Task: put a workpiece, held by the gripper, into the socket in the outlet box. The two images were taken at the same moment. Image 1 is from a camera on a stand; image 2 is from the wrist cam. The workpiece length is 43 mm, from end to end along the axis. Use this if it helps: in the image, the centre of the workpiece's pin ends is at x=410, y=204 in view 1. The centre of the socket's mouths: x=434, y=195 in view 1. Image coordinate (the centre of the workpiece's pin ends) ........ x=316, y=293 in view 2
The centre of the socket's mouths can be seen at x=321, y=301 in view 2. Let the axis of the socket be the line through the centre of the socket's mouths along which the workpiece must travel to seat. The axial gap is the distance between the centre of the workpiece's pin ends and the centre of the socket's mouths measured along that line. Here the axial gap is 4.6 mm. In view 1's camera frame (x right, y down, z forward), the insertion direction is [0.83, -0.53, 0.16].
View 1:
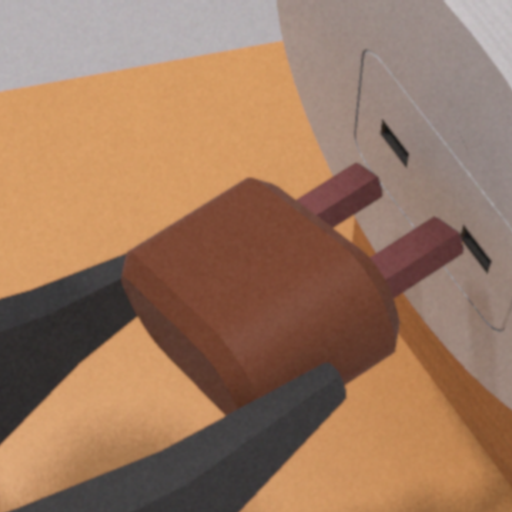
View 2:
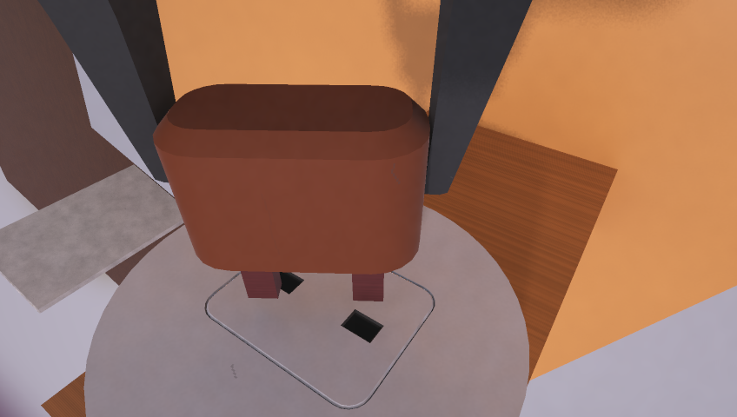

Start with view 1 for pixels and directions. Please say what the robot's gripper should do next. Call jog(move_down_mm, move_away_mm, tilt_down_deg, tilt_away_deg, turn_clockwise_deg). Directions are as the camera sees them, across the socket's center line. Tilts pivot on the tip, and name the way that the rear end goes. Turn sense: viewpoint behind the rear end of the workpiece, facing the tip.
jog(0.9, 1.5, -1, 2, 32)
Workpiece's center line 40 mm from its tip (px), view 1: x=198, y=339
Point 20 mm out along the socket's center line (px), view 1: x=329, y=260
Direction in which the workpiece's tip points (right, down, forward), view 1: [0.82, -0.54, 0.20]
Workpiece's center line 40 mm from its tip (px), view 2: x=294, y=125
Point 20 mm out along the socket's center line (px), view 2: x=317, y=235
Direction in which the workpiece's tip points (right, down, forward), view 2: [0.01, 0.76, 0.65]
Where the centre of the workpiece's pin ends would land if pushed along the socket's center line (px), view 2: x=317, y=307
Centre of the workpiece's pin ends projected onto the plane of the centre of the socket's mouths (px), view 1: x=434, y=189
